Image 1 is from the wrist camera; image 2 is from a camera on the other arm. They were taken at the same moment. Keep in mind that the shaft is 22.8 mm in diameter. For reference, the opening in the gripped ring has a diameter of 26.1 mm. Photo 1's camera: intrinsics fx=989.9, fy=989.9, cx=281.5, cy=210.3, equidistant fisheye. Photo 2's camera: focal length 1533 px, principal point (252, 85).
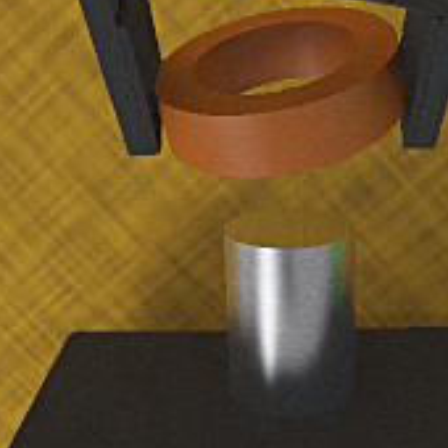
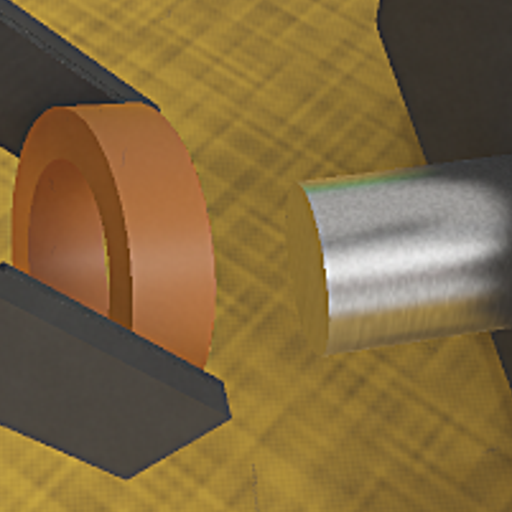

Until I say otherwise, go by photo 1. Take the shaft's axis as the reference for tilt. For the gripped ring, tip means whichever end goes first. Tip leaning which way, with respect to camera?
Away from the camera.
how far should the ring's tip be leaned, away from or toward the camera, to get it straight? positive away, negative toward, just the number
-16°
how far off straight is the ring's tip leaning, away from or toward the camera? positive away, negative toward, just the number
+16°
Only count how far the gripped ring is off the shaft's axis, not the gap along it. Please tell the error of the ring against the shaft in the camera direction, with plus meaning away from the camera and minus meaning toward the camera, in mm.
-7.3 mm
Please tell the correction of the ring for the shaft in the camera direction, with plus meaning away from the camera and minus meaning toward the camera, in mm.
+7.3 mm
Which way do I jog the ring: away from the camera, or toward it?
away
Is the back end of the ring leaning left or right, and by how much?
Left, 10°
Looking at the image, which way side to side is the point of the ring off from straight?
Right
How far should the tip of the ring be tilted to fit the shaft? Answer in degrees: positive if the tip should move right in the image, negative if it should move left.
-10°
